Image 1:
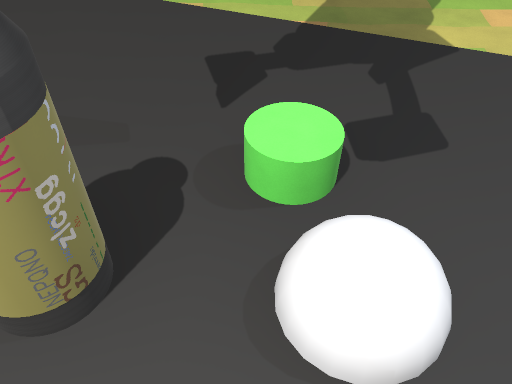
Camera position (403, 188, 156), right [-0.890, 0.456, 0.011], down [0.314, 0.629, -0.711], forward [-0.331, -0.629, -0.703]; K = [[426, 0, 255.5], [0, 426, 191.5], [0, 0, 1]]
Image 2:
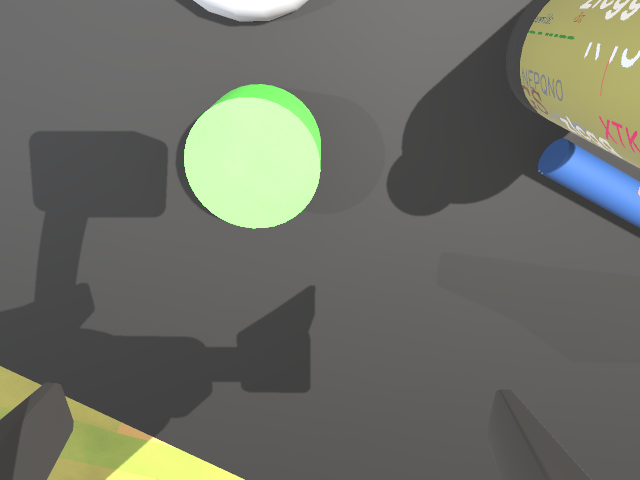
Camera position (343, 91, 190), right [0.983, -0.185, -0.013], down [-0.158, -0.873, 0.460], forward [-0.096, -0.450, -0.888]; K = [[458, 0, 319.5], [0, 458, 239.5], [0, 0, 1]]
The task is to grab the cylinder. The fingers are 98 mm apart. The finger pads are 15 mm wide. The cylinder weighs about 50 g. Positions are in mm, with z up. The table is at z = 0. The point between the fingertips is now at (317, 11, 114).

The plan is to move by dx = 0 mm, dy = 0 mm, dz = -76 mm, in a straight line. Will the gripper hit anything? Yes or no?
No
